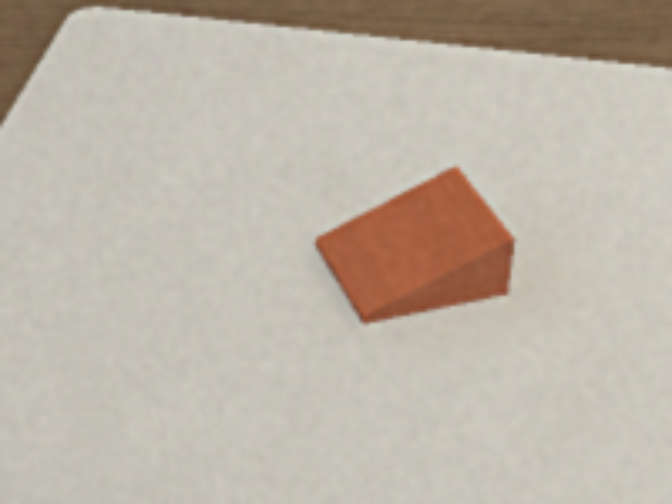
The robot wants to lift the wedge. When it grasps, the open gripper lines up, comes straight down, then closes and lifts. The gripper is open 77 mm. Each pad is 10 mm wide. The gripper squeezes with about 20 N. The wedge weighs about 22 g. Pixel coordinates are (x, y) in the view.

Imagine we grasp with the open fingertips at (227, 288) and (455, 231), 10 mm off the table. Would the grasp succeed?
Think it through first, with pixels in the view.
Way in: a finger hits the wedge at (475, 189).
Answer: No
